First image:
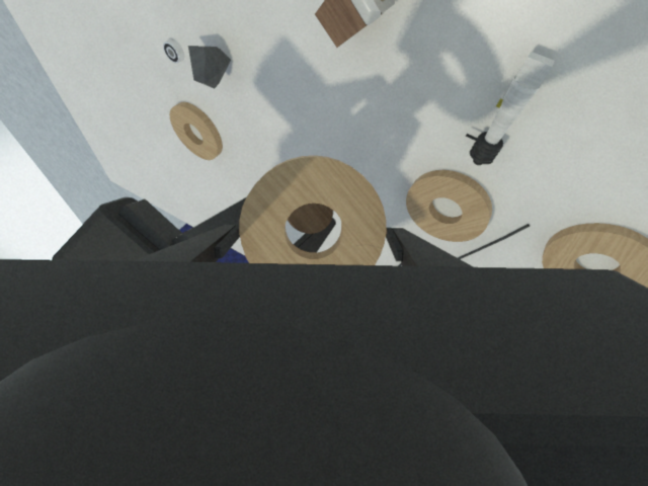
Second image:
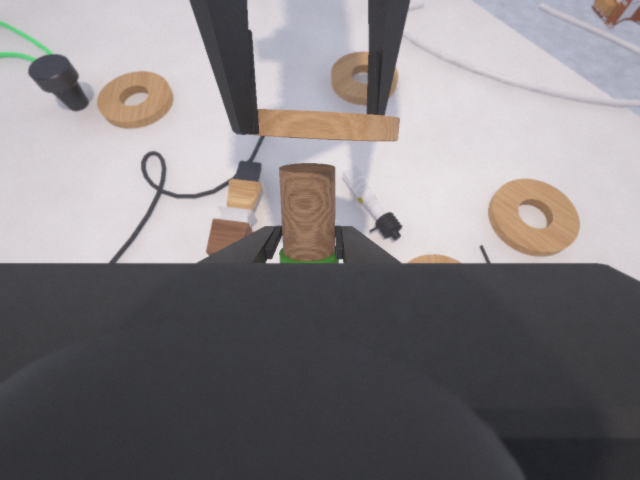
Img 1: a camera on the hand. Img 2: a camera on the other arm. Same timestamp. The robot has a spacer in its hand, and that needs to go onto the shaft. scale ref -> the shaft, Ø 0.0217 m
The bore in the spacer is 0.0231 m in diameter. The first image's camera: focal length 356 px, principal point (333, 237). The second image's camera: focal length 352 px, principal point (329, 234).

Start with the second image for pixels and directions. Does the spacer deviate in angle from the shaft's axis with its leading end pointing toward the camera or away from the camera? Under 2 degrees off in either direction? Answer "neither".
toward

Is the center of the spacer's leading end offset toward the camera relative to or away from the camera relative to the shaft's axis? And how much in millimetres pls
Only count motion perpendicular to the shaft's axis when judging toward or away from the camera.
1.1 mm toward

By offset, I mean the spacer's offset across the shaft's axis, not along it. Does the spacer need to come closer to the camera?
No.

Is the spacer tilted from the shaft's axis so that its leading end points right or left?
left

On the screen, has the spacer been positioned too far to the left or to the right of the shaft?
It has been positioned too far to the right.

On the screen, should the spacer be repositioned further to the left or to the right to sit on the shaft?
It should be repositioned further to the left.
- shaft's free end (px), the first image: (309, 210)
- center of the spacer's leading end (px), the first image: (313, 226)
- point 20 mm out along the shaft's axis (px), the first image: (305, 222)
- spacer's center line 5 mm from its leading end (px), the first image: (313, 229)
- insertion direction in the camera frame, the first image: [0.01, -0.31, 0.95]
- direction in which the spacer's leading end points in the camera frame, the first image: [-0.07, -0.30, 0.95]
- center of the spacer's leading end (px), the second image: (319, 136)
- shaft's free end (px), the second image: (307, 167)
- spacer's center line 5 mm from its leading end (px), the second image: (319, 122)
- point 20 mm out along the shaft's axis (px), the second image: (305, 112)
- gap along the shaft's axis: 11.5 mm
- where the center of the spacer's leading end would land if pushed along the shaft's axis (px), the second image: (319, 167)
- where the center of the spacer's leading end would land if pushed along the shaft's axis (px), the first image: (315, 219)
